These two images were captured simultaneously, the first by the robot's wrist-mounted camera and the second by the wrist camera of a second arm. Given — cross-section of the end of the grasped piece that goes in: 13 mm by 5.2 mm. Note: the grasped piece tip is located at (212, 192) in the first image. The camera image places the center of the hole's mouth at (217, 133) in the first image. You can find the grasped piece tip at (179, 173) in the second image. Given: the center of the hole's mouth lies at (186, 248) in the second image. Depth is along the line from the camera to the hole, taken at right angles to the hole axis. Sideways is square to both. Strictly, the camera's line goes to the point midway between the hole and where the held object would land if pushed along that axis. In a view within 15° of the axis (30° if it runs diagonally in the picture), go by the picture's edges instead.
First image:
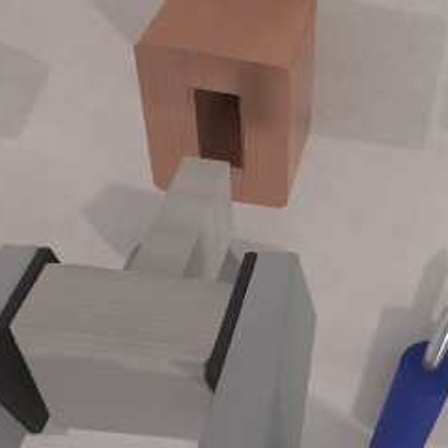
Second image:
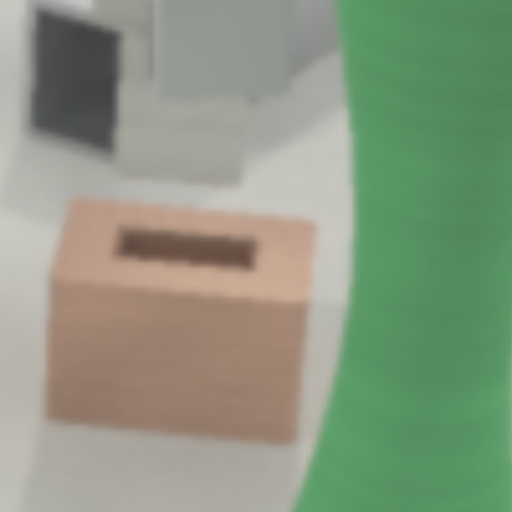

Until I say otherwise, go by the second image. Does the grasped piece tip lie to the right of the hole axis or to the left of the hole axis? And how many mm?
Left, 1.3 mm
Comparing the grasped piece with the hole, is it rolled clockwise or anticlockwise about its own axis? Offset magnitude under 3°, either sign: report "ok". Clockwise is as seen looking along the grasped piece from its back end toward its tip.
ok
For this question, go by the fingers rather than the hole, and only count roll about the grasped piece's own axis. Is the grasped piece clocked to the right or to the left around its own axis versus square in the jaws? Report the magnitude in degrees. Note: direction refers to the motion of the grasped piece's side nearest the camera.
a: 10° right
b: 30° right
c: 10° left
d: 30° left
c
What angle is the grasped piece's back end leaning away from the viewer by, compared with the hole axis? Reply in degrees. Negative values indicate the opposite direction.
0
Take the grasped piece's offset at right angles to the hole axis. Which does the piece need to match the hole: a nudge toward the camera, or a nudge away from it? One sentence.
It needs a nudge away from the camera.
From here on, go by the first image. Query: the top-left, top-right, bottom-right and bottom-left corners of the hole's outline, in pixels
(191, 91), (238, 98), (240, 171), (198, 165)
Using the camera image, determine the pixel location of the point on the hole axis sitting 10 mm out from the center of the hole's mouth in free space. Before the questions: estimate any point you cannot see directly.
(193, 185)
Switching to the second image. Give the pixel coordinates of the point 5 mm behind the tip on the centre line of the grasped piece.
(182, 129)
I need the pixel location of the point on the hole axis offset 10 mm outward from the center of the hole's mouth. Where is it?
(192, 162)
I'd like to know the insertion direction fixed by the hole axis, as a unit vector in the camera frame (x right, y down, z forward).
[-0.06, 0.92, 0.40]
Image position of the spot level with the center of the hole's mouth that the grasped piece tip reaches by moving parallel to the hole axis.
(173, 256)
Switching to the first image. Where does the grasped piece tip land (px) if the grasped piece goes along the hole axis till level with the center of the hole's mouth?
(233, 142)
